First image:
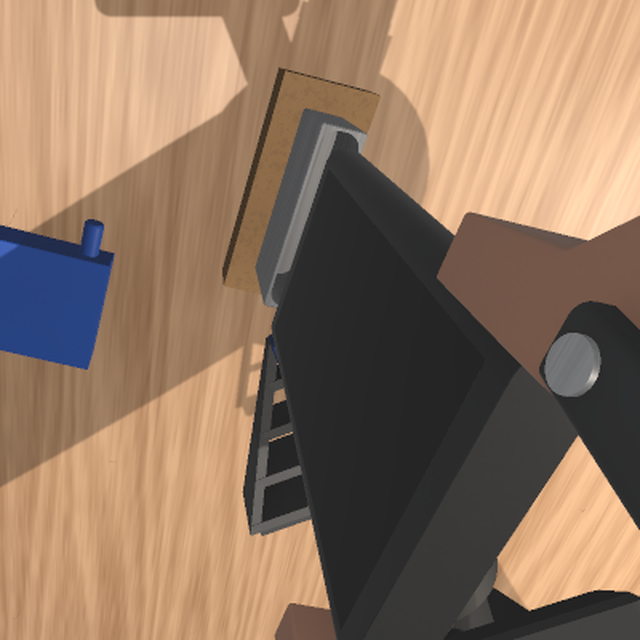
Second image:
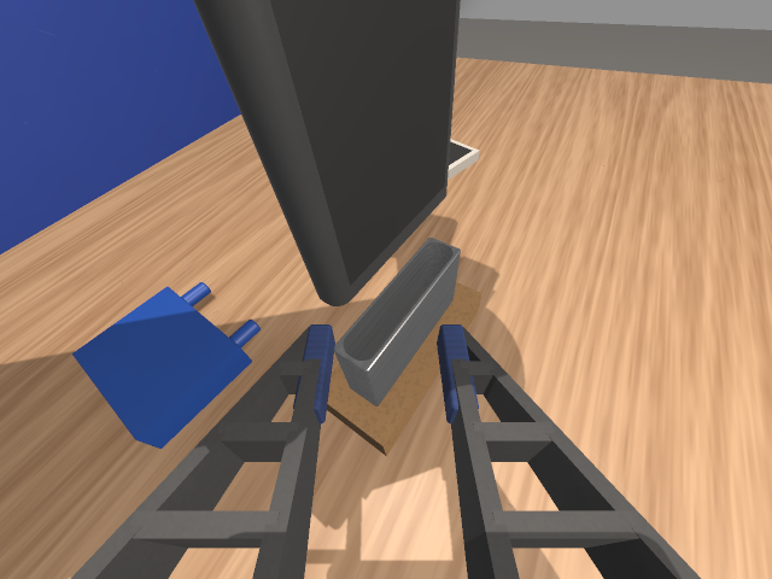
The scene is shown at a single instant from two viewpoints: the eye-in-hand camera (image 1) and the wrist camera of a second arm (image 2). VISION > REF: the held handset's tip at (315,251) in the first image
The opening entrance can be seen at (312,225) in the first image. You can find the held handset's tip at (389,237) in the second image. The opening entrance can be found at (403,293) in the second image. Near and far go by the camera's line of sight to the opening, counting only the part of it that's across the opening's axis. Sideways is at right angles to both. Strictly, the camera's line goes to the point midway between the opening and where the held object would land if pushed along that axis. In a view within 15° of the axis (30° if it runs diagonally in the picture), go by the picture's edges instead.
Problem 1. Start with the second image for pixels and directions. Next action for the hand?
Move the held handset 0.0032 m right and 0.0020 m closer to the camera. Then guide it straight in.
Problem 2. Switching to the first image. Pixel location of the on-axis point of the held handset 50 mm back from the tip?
(356,338)
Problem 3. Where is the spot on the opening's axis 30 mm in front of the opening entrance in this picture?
(331,259)
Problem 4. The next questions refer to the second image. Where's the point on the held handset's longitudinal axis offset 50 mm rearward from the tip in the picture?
(366,23)
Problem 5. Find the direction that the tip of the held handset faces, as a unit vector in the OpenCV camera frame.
[0.09, 0.62, 0.78]
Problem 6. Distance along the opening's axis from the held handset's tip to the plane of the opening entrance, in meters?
0.0254 m
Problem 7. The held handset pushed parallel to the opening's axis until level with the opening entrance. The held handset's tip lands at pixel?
(394,289)
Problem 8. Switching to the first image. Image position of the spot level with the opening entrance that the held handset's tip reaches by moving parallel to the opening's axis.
(300,223)
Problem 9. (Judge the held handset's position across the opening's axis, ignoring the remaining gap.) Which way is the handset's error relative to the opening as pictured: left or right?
Left
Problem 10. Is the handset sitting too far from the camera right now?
No
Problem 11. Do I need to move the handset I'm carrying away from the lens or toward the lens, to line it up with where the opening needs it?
I need to move it away from the lens.
